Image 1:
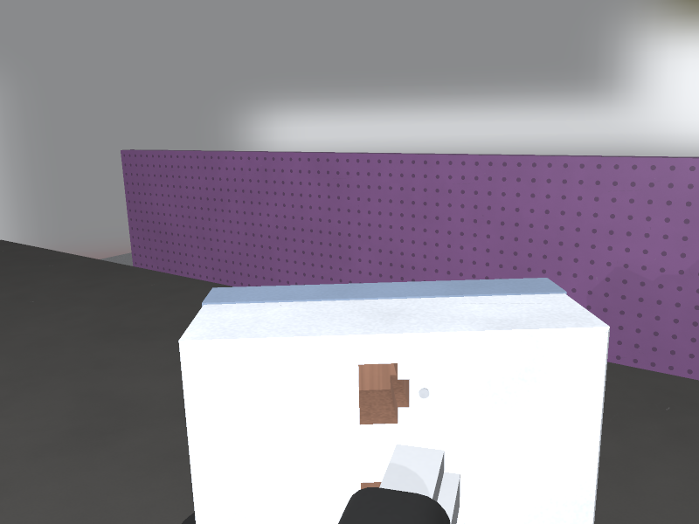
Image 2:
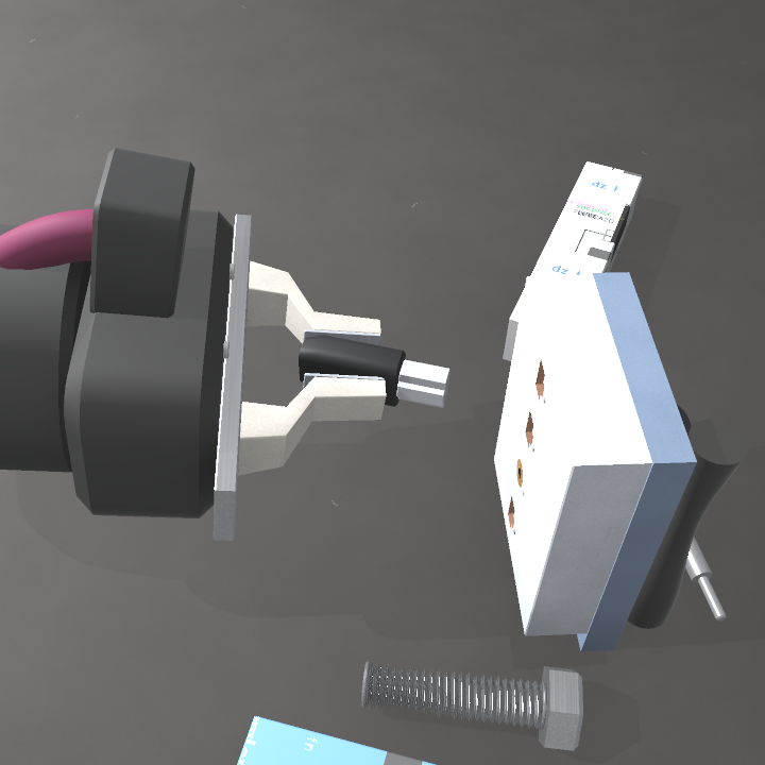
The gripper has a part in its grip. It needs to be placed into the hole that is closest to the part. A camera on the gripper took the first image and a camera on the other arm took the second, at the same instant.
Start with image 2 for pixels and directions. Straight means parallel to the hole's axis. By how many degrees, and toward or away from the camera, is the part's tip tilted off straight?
12 degrees, toward the camera.

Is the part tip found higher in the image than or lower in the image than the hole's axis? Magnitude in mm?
2 mm lower

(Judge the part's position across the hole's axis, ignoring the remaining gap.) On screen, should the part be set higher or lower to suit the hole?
higher

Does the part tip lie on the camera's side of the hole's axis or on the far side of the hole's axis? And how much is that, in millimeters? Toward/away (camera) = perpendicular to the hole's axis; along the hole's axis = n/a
3 mm to the camera's side

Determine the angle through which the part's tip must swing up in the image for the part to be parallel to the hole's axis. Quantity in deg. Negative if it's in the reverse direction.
+13

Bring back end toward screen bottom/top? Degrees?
Toward screen bottom, 13°
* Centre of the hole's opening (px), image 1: [378, 394]
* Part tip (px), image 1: [420, 483]
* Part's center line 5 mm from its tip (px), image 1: [414, 505]
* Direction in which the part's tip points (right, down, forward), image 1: [0.28, -0.23, 0.93]
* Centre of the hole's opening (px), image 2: [540, 379]
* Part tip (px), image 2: [447, 388]
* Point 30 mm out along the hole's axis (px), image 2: [447, 382]
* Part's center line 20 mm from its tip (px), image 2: [385, 376]
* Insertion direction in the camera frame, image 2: [1.00, -0.03, 0.05]
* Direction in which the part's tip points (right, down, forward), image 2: [0.97, 0.20, -0.16]
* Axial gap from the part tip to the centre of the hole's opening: 31 mm
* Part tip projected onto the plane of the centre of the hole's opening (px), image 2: [542, 385]
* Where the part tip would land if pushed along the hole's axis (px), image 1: [396, 388]
